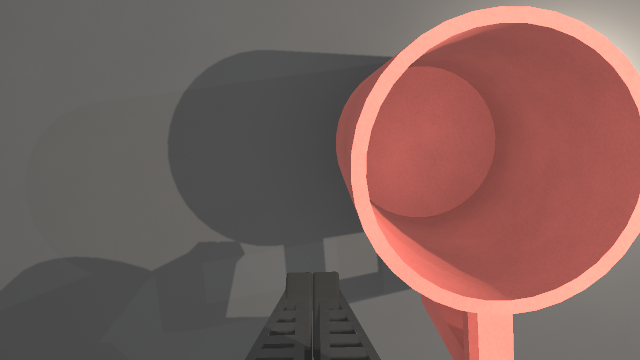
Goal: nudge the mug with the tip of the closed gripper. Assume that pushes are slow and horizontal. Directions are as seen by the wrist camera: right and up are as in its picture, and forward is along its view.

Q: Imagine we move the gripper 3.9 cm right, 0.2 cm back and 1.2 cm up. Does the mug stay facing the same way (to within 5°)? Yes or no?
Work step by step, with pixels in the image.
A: The push goes from [312, 278] to [435, 240].
In the image, it goes mostly right.
The center of mass is at [444, 168]. Projected to the push's height, it's at [457, 174].
The push's line passes below the center of mass.
Pushing right, below the center of mass, turns it counterclockwise.
Answer: No
